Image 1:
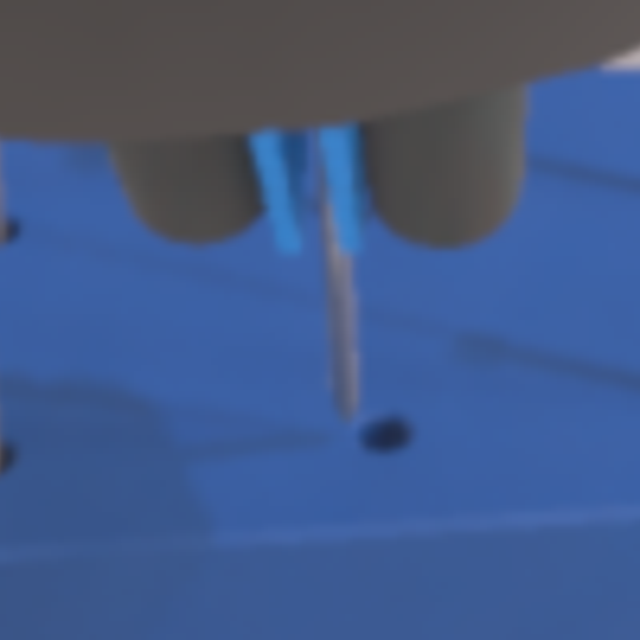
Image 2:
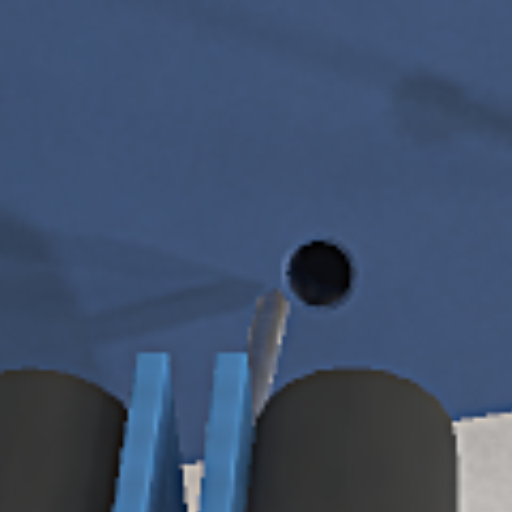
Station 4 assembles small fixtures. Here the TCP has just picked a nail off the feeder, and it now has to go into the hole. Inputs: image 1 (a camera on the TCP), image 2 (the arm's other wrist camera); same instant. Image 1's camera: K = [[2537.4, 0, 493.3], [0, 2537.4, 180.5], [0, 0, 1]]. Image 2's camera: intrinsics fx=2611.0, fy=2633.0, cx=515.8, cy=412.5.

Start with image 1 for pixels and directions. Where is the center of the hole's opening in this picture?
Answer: [383, 431]
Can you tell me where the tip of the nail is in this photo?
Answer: [347, 423]
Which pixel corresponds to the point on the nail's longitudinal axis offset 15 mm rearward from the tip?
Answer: [339, 298]
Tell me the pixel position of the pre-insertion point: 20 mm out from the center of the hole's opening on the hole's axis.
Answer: [387, 203]
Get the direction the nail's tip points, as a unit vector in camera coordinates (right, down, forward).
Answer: [-0.01, 0.64, 0.77]
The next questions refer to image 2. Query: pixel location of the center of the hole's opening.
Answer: [319, 274]
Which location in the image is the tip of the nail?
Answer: [276, 290]
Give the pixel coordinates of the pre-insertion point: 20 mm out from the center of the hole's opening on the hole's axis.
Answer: [301, 295]
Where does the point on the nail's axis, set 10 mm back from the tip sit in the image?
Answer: [262, 351]
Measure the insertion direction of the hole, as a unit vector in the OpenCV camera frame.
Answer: [-0.03, -0.11, 0.99]
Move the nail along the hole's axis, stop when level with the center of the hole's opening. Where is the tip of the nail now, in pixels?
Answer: [277, 288]
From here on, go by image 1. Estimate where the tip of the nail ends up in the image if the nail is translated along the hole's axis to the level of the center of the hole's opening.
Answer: [346, 438]
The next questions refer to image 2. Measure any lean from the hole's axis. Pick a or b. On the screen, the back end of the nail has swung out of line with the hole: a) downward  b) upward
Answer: a
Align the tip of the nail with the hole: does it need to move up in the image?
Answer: Yes
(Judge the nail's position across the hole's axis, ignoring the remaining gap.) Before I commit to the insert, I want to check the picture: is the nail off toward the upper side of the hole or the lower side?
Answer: It's off toward the lower side in the picture.
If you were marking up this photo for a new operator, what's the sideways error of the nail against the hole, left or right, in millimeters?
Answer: Left, 3 mm
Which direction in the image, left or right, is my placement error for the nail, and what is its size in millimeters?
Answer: Left, 3 mm
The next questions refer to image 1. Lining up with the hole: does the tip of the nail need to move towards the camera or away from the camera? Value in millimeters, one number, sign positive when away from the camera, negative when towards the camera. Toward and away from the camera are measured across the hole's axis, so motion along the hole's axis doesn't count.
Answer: 1
